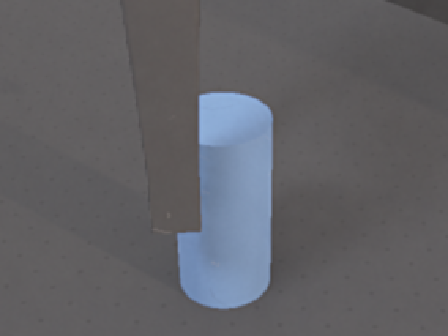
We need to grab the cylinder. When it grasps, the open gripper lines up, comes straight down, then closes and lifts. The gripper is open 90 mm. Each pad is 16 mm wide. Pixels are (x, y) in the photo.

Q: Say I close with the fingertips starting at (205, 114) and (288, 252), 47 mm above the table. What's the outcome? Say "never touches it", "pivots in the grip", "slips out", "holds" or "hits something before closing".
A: holds
